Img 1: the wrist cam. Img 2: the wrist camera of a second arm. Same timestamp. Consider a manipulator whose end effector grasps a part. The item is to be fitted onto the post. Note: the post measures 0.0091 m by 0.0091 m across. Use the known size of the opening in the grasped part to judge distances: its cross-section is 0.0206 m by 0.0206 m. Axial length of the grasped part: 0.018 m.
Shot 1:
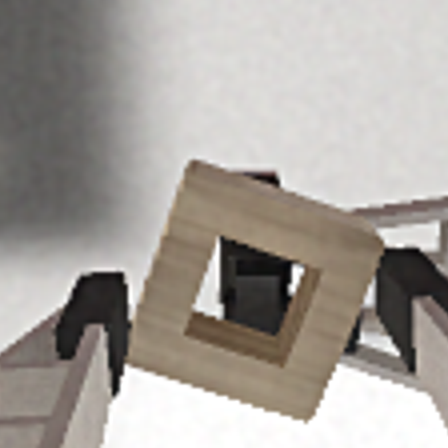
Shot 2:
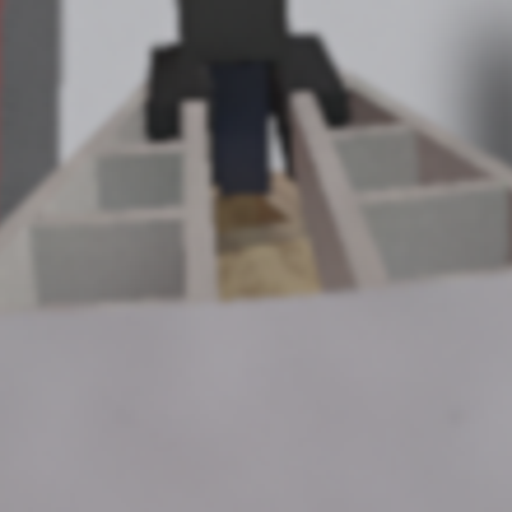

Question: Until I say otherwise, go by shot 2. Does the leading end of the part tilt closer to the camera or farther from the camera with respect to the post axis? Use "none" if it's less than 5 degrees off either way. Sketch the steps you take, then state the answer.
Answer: Leading end at [214, 213]
10 mm back along its center line: [218, 268]
If it were straight, that would be at [218, 267]
The difference has a component of 1.1 px closer to the camera
At about 2.31 px/mm, that's 1.1 / 2.31 = 0.5 mm
Its rear end leans asin(0.5 / 10) = 3° that way, so its leading end points farther from the camera
So: none

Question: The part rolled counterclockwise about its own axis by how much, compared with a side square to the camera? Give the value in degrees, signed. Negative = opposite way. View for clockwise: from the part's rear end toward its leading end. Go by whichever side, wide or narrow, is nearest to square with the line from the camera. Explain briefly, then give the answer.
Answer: Across its leading end, its midline runs from [97, 229] to [326, 195]
Square to the camera, that would run from [96, 220] to [333, 203]
So it's rolled about 14° clockwise
So: -14

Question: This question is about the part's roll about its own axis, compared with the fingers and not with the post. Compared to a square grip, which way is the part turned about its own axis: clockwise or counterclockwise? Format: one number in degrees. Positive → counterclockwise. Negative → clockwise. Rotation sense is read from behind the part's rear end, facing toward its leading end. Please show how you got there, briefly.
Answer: Across its leading end, its midline runs from [97, 229] to [326, 195]
Square in the fingers, that would run from [99, 214] to [333, 209]
So it's rolled about 24° clockwise
So: -24

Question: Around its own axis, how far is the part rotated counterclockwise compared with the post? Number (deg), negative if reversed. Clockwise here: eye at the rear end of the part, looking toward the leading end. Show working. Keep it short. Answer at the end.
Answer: Across its leading end, its midline runs from [97, 229] to [326, 195]
Matched to the post, that would run from [97, 217] to [333, 206]
So it's rolled about 19° clockwise
So: -19
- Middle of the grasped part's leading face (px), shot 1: [248, 277]
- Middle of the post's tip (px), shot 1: [256, 296]
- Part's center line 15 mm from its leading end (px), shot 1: [252, 298]
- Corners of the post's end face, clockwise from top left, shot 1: [235, 275], [278, 275], [277, 316], [234, 316]
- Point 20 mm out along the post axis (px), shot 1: [257, 324]
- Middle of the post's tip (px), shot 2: [245, 186]
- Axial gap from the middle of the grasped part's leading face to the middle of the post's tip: 5.1 mm
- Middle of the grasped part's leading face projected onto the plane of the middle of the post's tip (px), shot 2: [213, 184]
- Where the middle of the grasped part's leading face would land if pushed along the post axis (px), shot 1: [248, 271]
